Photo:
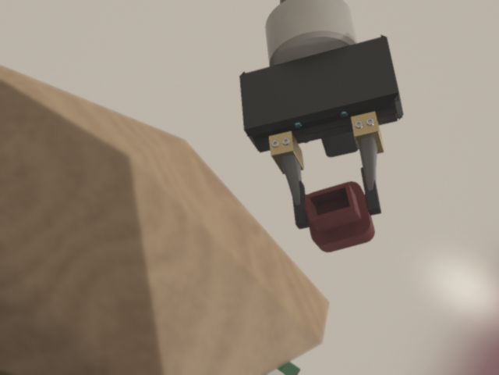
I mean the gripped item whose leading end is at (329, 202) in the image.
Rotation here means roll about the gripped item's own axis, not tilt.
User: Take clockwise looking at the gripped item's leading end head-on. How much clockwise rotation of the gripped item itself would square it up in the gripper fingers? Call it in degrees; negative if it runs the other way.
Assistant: +4
